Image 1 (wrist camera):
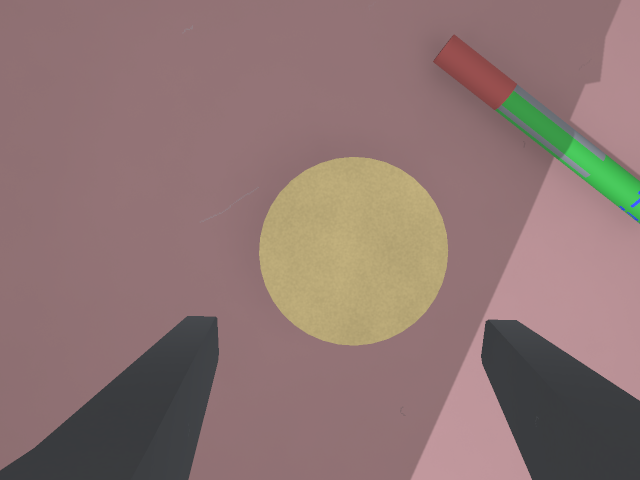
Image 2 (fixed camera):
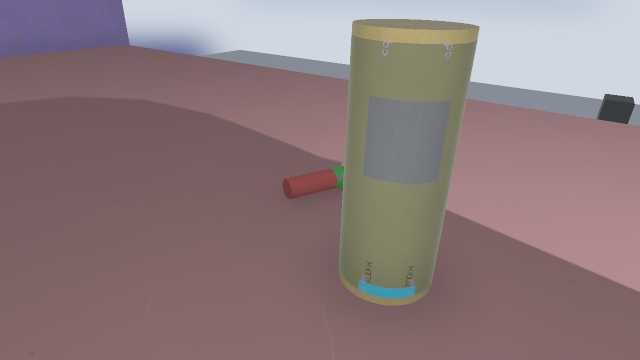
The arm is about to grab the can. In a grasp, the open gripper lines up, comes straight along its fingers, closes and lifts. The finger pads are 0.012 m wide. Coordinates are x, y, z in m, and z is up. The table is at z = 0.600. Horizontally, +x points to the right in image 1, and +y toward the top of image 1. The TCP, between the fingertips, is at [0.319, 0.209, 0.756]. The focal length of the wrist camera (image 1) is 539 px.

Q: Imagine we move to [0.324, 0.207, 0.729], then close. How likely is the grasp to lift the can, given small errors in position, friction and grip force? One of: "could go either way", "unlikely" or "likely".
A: could go either way

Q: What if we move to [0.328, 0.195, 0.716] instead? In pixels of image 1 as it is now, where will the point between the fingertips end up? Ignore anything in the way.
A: [370, 349]

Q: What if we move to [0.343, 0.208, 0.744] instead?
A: [439, 329]

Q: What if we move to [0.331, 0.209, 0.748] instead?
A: [395, 329]

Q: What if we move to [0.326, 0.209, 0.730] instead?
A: [370, 315]
